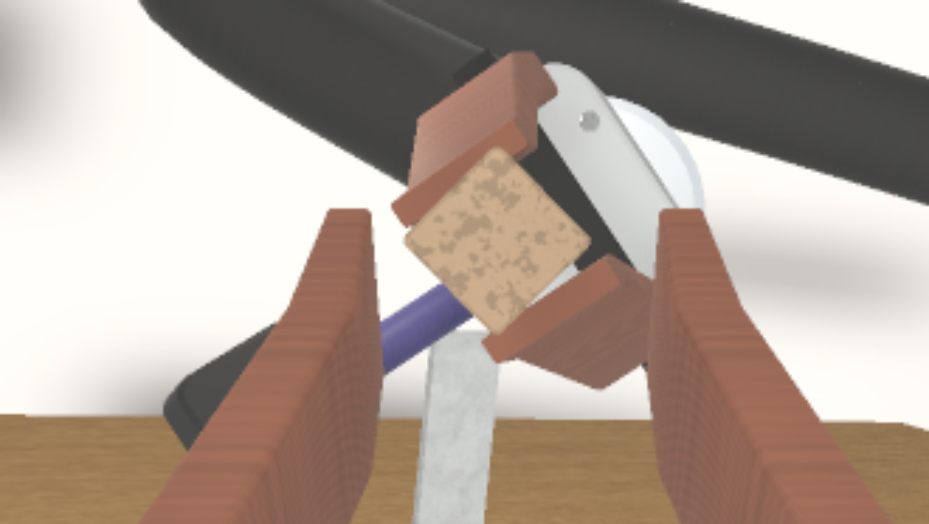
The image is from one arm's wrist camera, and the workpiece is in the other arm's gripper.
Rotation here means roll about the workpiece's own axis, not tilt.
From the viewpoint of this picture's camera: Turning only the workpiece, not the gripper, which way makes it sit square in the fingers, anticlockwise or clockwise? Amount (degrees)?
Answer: 11° clockwise
